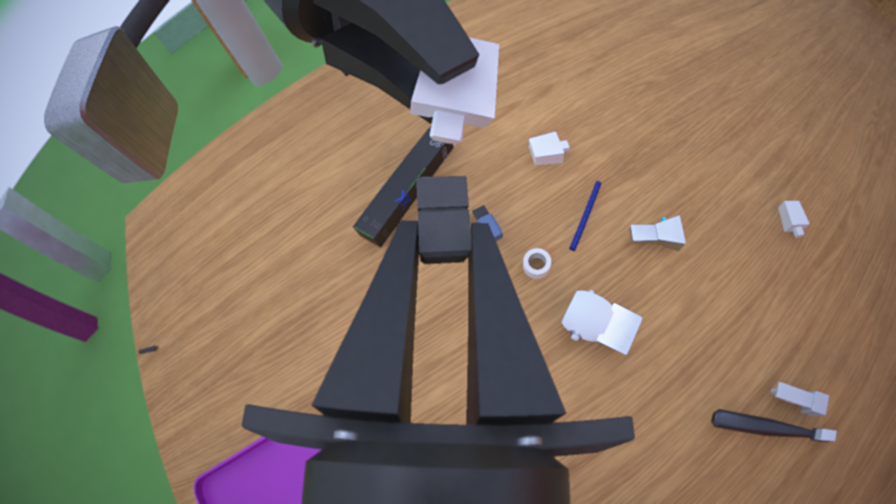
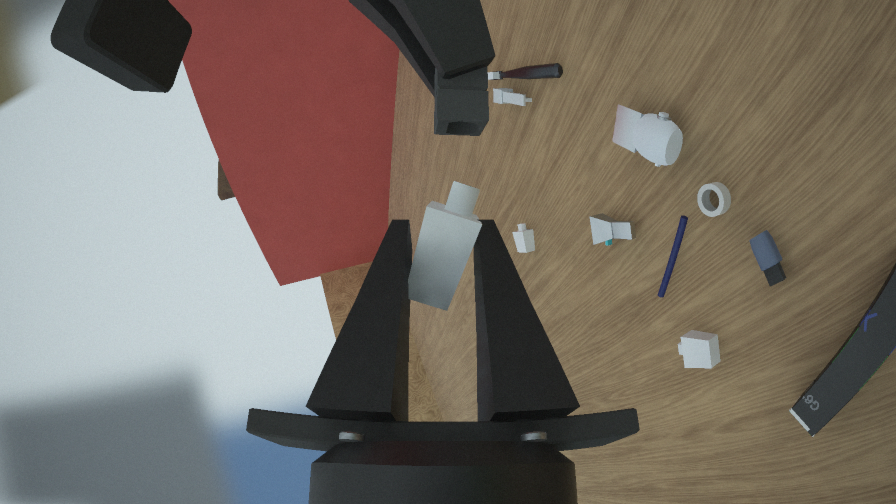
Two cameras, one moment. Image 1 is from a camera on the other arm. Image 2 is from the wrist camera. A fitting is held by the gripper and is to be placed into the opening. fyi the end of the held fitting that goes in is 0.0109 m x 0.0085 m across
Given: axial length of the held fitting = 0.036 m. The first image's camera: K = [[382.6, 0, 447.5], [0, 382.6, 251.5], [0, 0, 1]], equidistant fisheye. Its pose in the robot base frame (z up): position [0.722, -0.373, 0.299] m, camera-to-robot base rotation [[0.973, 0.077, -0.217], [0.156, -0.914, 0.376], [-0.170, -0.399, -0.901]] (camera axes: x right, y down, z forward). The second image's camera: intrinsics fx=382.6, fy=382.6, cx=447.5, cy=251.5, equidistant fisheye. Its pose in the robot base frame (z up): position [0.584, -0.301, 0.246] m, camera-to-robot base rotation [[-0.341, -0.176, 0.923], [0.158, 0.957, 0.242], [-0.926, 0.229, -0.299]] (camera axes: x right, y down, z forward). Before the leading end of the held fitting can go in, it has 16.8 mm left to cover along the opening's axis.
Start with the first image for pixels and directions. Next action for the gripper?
Tilt the fitting's rear end 14° left and 16° farther from the camera, pivoting on its tip. Roll it 5° clockwise, as seen from its rear end. Shift the fitting 2.6 mm left and 1.5 mm closer to the camera. Then push it straight in.
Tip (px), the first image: [445, 139]
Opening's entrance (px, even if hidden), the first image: [440, 185]
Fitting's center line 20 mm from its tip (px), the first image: [455, 84]
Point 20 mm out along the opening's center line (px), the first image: [437, 129]
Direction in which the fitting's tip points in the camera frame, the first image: [-0.17, 0.98, 0.09]
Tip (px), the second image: [463, 183]
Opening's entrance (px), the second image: [460, 128]
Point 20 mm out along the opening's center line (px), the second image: [460, 193]
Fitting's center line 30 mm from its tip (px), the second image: [433, 275]
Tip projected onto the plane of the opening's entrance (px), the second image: [463, 131]
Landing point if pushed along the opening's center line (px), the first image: [448, 186]
